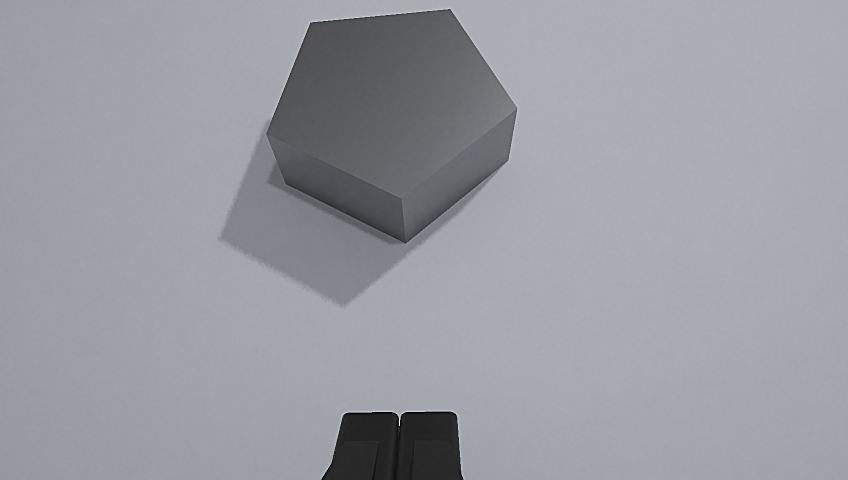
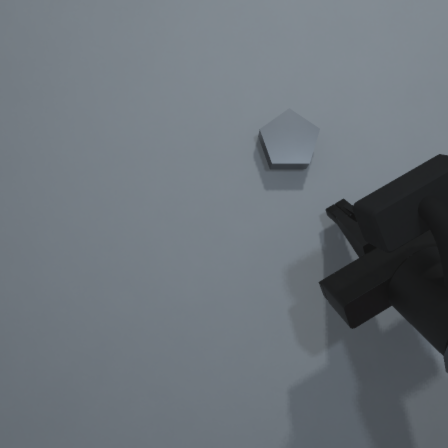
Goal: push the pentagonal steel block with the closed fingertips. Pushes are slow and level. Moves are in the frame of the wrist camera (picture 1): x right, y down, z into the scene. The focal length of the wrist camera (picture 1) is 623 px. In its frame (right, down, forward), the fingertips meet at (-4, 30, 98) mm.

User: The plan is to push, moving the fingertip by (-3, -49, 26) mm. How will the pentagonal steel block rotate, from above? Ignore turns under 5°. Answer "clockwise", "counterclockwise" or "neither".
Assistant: neither

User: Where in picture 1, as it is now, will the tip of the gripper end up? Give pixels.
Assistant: (390, 145)

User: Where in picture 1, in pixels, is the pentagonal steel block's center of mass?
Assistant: (391, 117)
